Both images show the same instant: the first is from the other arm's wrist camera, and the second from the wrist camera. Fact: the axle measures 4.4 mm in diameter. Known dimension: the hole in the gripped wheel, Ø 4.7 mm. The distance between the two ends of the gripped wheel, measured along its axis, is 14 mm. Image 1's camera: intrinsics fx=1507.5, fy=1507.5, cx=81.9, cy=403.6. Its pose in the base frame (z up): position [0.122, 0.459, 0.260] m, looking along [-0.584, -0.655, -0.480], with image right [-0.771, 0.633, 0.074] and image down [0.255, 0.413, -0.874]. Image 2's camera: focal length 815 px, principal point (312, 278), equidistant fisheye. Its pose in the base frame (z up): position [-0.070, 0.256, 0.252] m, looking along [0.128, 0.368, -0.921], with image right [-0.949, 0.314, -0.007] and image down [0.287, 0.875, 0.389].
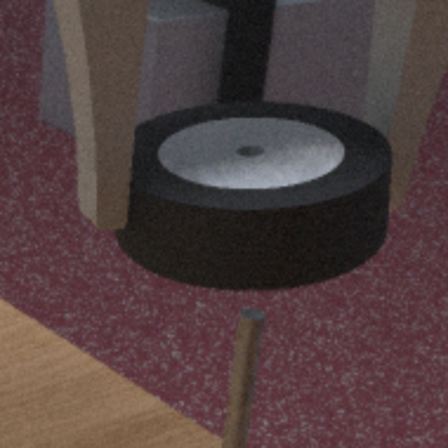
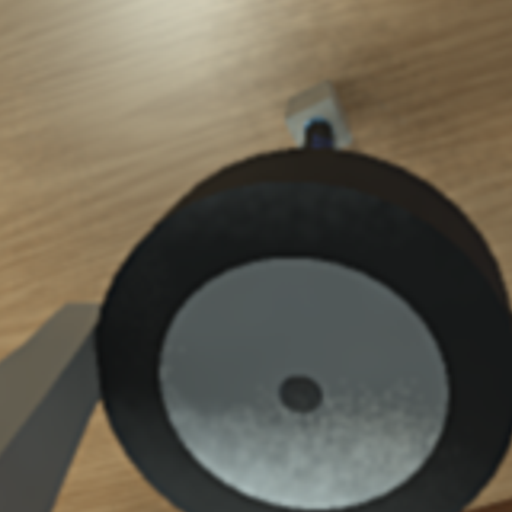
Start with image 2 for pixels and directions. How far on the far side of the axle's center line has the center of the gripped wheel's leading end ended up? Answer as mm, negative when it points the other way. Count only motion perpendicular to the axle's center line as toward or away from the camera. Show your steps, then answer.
Image 2: leading end at (319, 332), axle at (319, 320)
Image 1: leading end at (249, 230), axle at (253, 314)
Let g be the gap along the axis, d the offset away from image 2's camera, and s the offset to the right in image 2
s ≈ 0.0 mm
In image 2 it looks 1.5 mm out along the axis: 0.44 g + 0.9 d = 1.5
In image 1 it looks 13.9 mm out along the axis: 0.91 g - 0.36 d + 0.21 s = 13.9
Solving: g = 13.4 mm, d = -4.9 mm
Answer: -4.9
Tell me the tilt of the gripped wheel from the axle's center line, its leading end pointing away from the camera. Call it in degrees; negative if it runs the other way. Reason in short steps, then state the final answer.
Leading end at (319, 332)
10 mm back along its center line: (306, 374)
If it were straight, that would be at (319, 374)
The difference has a component of 0.2 px away from the camera
At about 8.02 px/mm, that's 0.2 / 8.02 = 0.0 mm
Its rear end leans asin(0.0 / 10) = 0° that way
Answer: 0
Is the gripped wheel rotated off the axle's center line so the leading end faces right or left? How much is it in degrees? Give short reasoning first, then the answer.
Leading end at (319, 332)
10 mm back along its center line: (306, 374)
If it were straight, that would be at (319, 374)
The difference has a component of 12.4 px left
At about 9.25 px/mm, that's 12.4 / 9.25 = 1.3 mm
Its rear end leans asin(1.3 / 10) = 7° that way, so its leading end points right
Answer: 7° right
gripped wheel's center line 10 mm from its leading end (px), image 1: (250, 175)
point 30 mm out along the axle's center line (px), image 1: (276, 146)
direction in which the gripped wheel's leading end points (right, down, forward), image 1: [0.05, 0.85, 0.53]
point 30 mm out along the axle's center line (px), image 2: (319, 446)
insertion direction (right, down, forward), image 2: [0.01, -0.39, 0.92]
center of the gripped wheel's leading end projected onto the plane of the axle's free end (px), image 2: (319, 287)
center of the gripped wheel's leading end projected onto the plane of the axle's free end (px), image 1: (240, 302)
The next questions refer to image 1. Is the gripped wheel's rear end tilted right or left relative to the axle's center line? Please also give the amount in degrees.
7° left
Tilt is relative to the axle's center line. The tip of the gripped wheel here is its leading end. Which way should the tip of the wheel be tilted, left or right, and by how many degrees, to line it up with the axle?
Left, 7 degrees
